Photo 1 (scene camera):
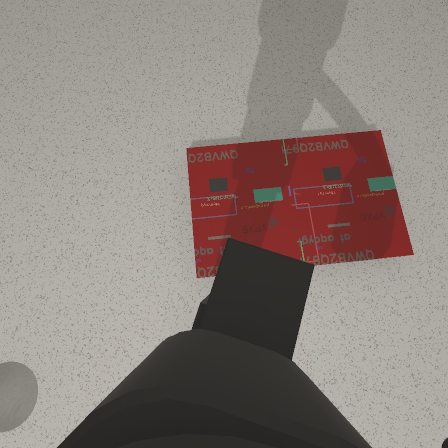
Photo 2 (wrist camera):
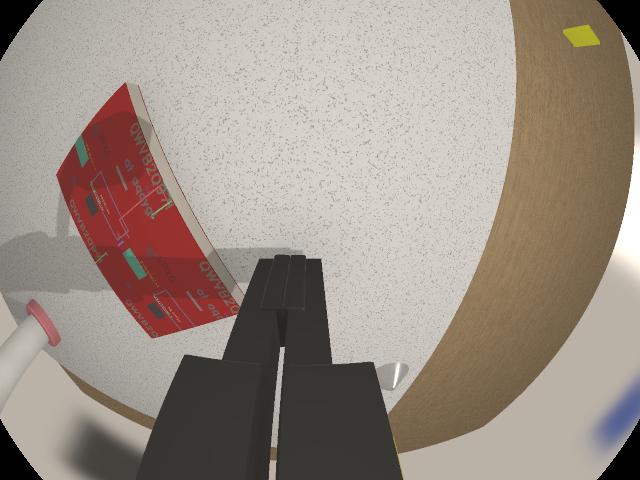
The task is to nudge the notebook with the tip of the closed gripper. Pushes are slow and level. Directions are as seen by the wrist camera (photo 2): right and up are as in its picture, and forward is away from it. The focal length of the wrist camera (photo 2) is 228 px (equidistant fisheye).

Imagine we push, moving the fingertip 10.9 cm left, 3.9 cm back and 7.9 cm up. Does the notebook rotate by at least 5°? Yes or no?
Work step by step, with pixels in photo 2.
The push goes from [291, 272] to [108, 136].
In photo 2, it goes mostly left.
The center of mass is at [129, 231].
The push's line passes above the center of mass.
Pushing left, above the center of mass, turns it counterclockwise.
Answer: Yes
